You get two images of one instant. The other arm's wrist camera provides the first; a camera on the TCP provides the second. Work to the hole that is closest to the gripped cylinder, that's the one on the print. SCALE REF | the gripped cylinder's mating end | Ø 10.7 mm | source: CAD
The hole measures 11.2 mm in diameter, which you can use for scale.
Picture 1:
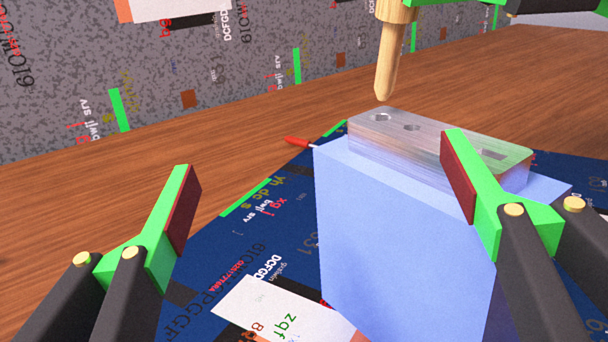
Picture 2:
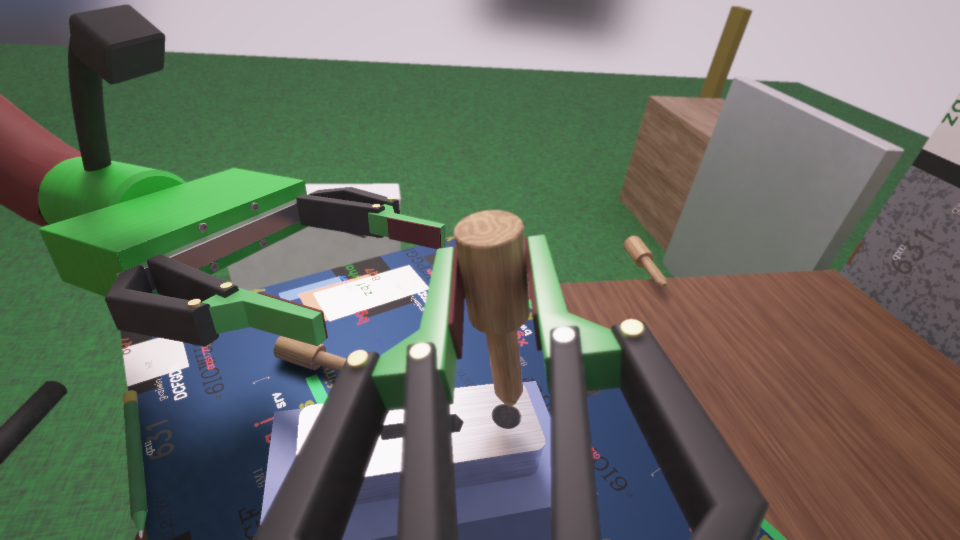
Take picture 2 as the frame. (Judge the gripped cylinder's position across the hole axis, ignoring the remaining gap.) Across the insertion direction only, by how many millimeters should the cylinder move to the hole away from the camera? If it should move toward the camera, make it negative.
+1 mm
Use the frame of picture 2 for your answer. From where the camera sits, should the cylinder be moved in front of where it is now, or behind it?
behind
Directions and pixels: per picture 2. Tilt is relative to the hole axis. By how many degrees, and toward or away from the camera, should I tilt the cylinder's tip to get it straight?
3 degrees, toward the camera.
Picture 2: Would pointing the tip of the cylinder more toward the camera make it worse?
No
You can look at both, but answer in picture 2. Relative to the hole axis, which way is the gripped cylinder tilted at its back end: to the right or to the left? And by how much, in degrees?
left, 12°
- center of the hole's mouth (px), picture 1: [380, 117]
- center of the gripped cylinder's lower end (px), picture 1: [382, 98]
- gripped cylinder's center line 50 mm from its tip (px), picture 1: [397, 4]
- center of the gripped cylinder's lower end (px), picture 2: [510, 400]
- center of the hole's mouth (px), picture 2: [506, 416]
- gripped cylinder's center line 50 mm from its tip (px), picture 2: [497, 300]
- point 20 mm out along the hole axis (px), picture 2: [513, 382]
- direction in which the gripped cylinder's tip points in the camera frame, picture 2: [0.12, 0.80, 0.59]
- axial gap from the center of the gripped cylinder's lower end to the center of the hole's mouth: 10 mm
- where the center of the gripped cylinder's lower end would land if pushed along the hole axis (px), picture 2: [506, 417]
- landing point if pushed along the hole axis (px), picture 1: [381, 116]
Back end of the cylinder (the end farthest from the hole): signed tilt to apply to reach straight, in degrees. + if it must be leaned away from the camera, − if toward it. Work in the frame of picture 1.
10°
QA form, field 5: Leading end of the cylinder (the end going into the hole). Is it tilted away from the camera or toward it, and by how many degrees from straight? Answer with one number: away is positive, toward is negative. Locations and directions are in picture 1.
10°
